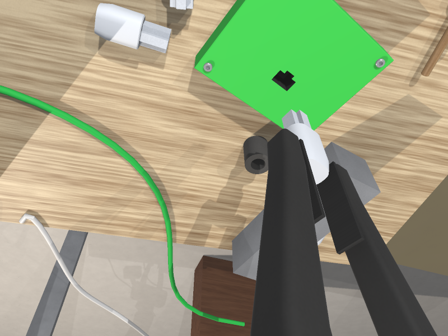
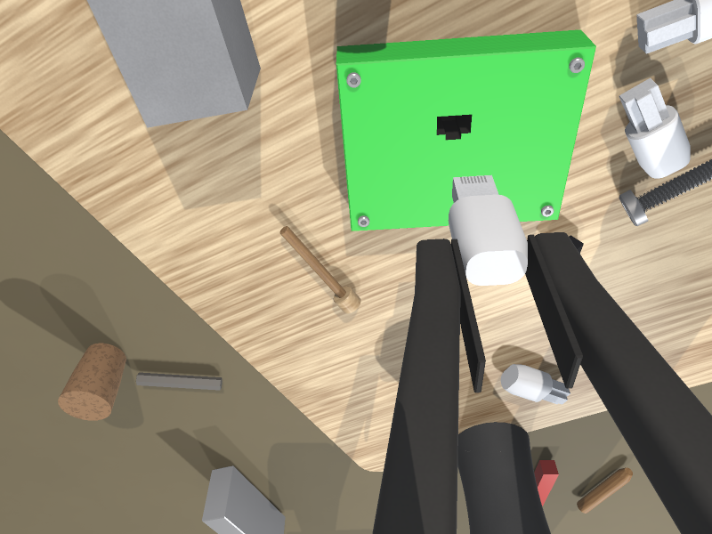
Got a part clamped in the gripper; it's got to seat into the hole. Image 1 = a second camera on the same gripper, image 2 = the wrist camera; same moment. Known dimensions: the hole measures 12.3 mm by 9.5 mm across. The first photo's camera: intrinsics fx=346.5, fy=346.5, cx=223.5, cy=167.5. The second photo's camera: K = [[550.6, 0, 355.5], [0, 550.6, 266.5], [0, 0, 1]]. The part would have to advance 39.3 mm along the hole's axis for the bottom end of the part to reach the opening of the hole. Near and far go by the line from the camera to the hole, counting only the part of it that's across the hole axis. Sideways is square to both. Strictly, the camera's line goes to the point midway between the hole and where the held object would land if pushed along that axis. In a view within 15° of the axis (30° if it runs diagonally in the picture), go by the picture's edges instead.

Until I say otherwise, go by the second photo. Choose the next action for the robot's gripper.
It's lined up and straight, so push it straight in.

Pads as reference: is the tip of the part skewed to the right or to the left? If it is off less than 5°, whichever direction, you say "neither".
neither
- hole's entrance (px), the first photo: (283, 80)
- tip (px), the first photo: (294, 119)
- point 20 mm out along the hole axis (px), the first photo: (288, 98)
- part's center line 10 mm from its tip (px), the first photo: (298, 131)
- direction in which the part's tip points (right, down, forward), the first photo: [-0.01, -0.66, 0.75]
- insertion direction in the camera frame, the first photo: [-0.01, -0.66, 0.75]
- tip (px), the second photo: (471, 185)
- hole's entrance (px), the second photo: (454, 124)
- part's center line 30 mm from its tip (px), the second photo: (490, 247)
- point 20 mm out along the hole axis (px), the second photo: (462, 153)
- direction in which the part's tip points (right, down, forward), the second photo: [-0.01, -0.66, 0.75]
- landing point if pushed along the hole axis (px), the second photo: (453, 124)
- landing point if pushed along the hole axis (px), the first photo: (283, 81)
